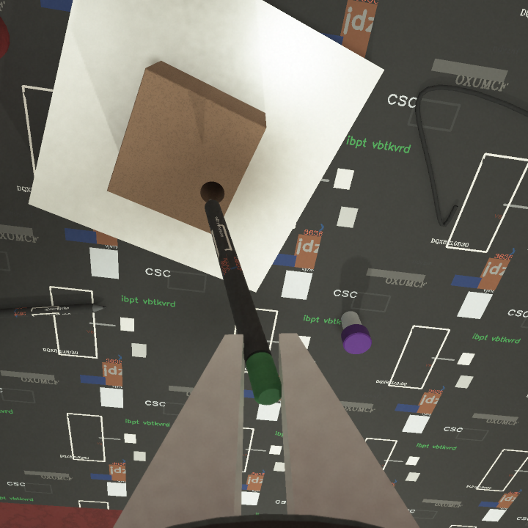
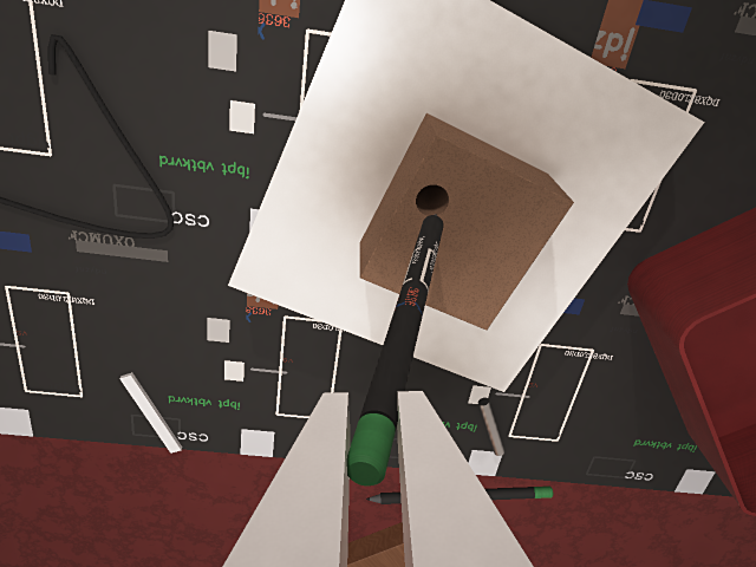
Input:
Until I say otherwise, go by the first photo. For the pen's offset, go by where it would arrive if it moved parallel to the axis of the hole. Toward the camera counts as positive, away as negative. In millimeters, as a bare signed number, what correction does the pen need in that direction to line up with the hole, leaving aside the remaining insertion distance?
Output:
-1.3
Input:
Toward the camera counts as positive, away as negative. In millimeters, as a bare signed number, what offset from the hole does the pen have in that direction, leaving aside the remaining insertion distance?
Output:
1.3
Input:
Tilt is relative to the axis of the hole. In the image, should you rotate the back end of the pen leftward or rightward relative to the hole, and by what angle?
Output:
Leftward, 12°
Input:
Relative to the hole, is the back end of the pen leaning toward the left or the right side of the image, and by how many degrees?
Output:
Toward the right side, 12 degrees
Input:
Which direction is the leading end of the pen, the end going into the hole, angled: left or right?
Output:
left
